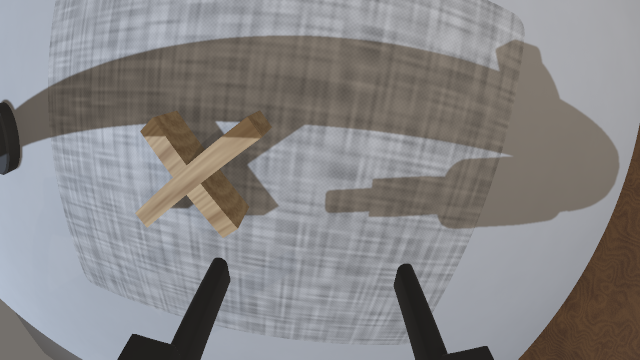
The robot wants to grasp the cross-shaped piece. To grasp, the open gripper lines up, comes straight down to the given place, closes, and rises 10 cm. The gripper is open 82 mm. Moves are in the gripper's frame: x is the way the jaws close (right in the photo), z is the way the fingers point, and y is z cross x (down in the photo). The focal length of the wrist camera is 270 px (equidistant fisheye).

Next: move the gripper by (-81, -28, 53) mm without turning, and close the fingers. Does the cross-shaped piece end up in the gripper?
Yes

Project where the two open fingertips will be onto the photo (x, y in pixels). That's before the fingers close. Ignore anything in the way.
(143, 176) and (251, 180)

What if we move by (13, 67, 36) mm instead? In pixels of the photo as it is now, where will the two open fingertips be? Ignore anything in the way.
(273, 309) and (384, 311)

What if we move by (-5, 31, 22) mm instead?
(239, 284) and (371, 289)

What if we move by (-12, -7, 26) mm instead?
(220, 231) and (365, 237)

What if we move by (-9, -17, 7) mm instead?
(211, 234) and (379, 241)

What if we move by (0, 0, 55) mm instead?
(252, 218) and (376, 221)

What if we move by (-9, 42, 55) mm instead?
(246, 266) and (356, 271)

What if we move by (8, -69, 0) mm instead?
(228, 131) and (437, 139)
